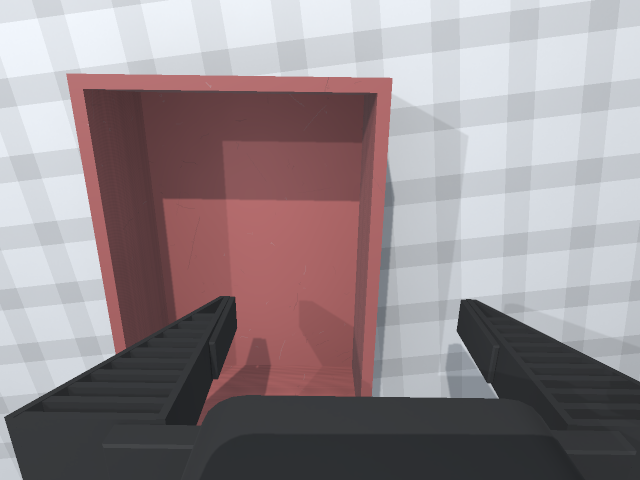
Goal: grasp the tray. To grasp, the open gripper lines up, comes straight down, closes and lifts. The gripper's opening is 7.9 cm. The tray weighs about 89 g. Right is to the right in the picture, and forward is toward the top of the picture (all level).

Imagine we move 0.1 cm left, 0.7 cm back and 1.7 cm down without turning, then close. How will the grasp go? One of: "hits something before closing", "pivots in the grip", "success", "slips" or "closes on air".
success

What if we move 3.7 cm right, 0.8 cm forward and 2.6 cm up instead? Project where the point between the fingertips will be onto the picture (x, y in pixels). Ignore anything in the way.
(480, 335)

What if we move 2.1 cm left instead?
(288, 313)
